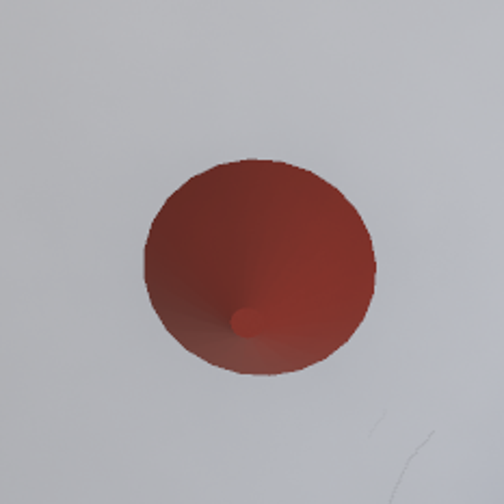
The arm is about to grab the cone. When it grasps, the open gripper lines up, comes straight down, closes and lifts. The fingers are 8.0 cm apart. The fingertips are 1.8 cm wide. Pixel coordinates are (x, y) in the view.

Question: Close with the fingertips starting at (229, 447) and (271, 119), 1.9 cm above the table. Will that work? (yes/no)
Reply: no
